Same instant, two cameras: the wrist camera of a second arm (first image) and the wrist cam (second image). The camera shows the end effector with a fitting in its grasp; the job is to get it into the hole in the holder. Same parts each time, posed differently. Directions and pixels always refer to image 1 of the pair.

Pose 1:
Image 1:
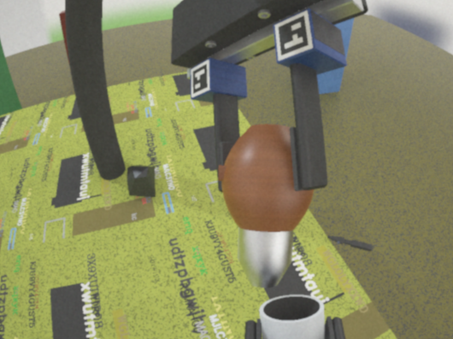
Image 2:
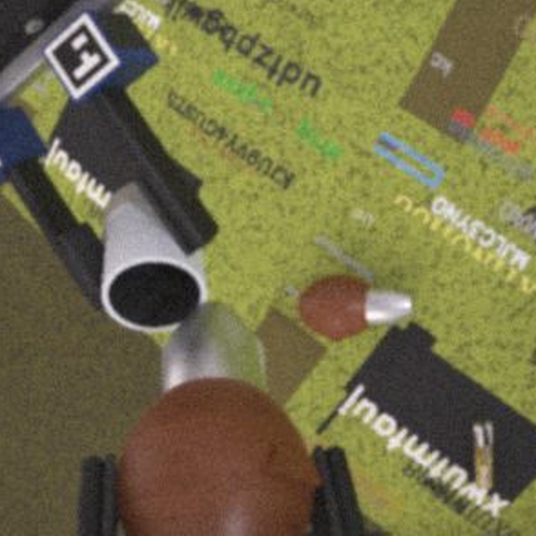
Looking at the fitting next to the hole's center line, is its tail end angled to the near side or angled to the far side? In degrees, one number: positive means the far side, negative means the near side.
3

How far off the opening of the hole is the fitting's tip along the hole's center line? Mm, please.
8.8 mm

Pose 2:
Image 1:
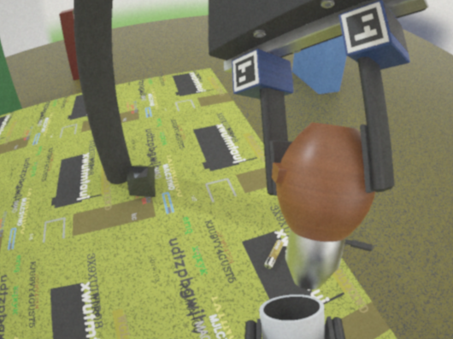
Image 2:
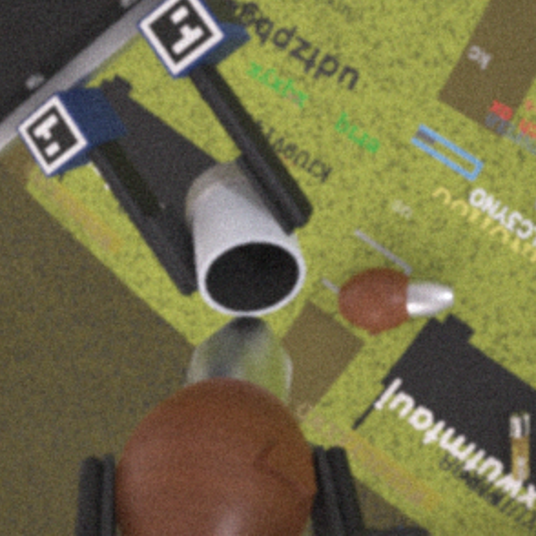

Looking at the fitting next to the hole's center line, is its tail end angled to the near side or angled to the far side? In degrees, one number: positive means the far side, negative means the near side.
-9

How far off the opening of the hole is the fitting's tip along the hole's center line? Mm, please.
7.6 mm

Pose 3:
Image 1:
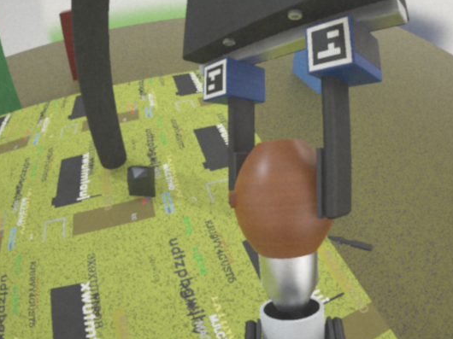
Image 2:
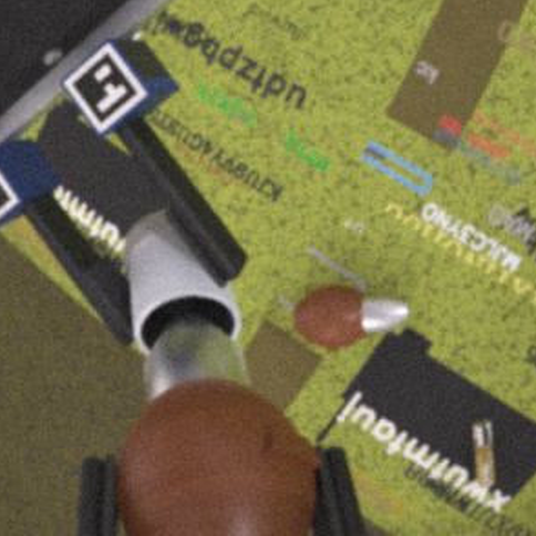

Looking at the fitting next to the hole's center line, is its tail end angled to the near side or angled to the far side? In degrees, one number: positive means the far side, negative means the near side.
0

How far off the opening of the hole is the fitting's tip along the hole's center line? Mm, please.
0.7 mm

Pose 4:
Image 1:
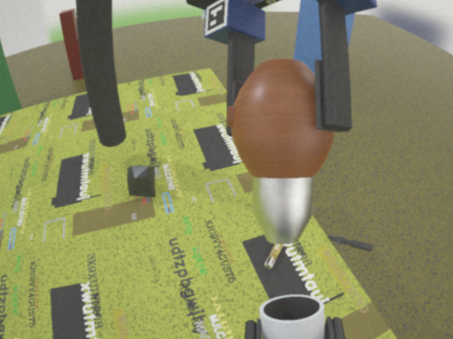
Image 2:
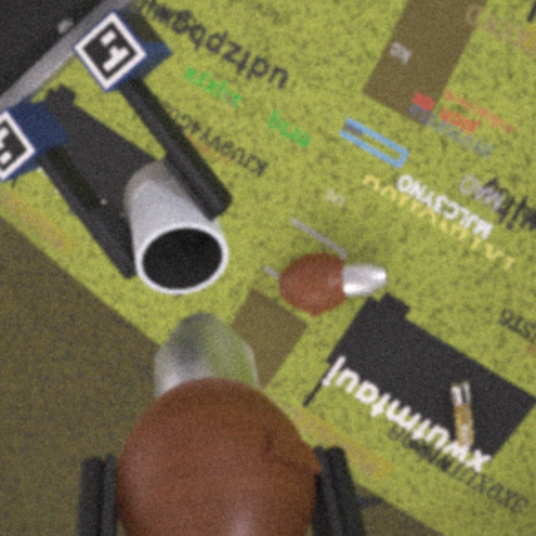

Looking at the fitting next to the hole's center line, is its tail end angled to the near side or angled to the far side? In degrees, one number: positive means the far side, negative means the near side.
-3

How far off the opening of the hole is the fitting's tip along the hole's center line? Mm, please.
29.9 mm

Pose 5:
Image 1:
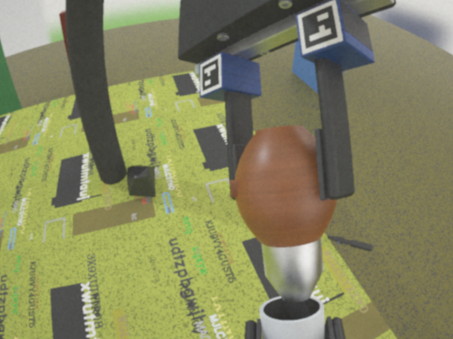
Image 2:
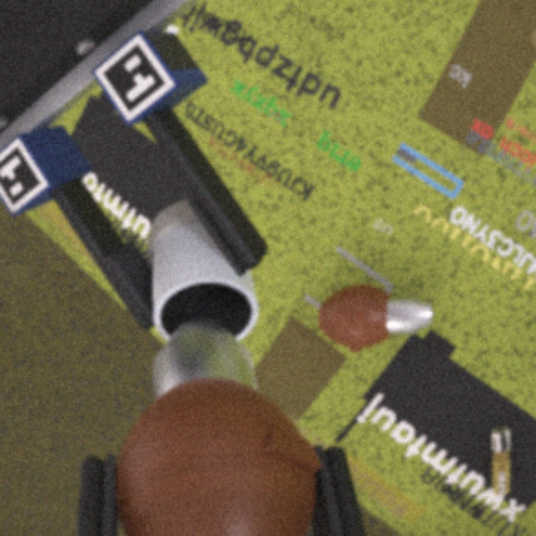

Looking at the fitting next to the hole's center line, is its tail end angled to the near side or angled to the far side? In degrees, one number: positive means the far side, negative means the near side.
-1

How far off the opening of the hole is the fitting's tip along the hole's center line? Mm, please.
5.5 mm

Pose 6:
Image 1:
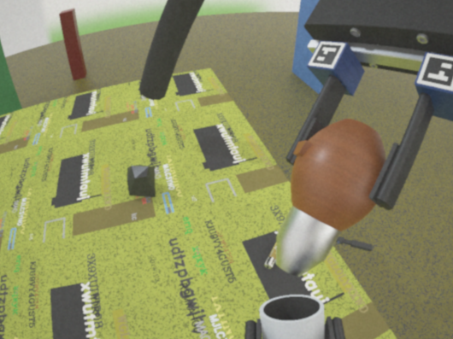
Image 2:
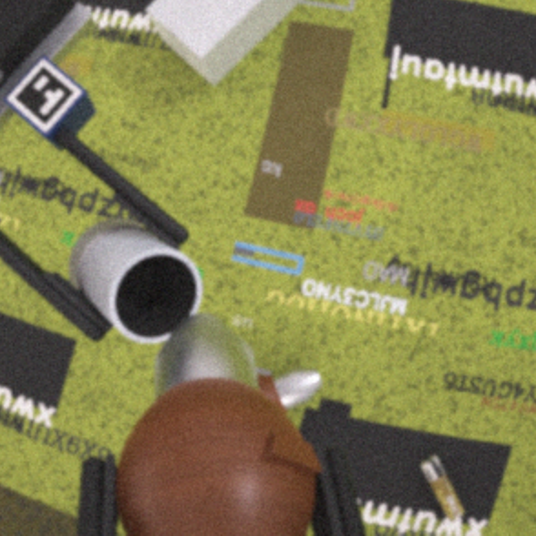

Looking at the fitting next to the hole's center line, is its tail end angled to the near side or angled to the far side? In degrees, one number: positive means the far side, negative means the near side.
2

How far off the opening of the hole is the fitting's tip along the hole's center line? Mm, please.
15.2 mm
